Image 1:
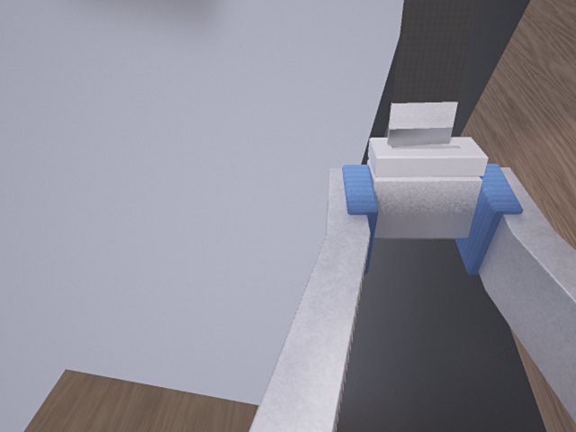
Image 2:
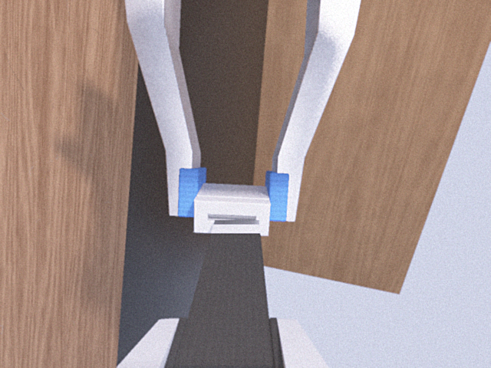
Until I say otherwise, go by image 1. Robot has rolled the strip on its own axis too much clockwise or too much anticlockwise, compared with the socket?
anticlockwise

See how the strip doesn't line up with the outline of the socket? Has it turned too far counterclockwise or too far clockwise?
counterclockwise

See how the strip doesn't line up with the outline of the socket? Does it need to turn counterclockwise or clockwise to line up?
clockwise

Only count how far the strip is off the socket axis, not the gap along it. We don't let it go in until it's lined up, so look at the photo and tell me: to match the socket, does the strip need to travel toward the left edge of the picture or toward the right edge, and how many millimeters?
Toward the right edge, 2 mm

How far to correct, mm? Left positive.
-2 mm

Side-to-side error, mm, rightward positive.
-2 mm
